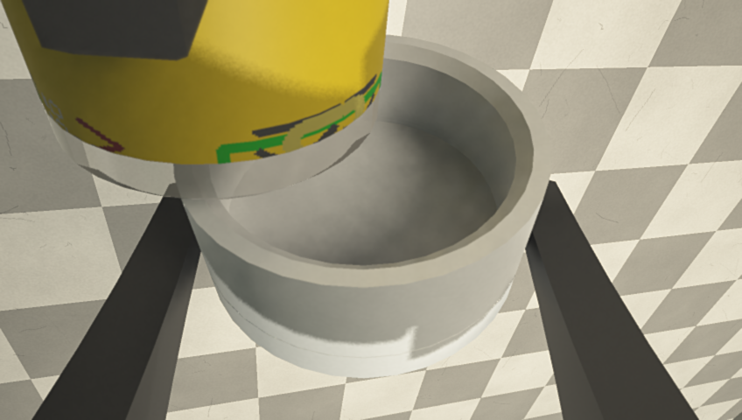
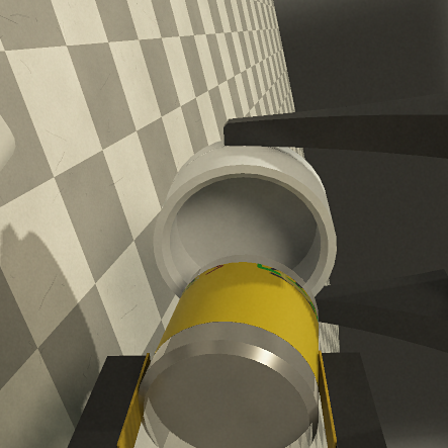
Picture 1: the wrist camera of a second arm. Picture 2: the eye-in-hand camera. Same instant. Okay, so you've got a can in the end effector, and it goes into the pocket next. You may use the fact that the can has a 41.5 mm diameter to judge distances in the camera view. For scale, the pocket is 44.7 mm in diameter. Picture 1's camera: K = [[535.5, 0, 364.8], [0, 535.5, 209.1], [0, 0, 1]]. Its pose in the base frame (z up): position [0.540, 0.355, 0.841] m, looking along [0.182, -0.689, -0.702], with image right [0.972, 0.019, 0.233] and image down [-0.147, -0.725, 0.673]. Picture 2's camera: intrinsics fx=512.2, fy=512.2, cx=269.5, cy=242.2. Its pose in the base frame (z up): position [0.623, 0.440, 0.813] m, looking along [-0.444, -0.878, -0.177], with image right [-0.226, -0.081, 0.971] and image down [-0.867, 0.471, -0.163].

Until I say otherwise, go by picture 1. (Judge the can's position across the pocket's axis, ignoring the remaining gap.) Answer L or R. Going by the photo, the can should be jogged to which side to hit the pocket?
R
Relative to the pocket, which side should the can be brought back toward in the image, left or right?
Right
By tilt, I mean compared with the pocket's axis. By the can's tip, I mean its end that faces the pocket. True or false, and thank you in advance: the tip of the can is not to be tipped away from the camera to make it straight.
False
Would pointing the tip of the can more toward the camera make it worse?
Yes
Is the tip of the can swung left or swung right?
It's swung left.
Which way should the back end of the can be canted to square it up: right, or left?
It should be canted left.
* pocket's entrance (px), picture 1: [362, 131]
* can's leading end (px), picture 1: [225, 107]
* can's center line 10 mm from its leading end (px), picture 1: [216, 37]
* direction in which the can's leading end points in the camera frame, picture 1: [-0.07, 0.73, 0.68]
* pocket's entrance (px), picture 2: [245, 251]
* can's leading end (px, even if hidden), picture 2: [249, 313]
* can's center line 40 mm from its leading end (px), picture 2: [228, 408]
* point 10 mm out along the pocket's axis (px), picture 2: [243, 269]
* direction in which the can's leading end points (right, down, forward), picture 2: [0.08, -0.43, 0.90]
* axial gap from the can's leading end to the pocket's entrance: 5.3 mm
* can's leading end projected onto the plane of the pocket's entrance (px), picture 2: [249, 302]
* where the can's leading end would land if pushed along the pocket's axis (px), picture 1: [232, 136]
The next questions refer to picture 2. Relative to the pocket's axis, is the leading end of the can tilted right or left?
right
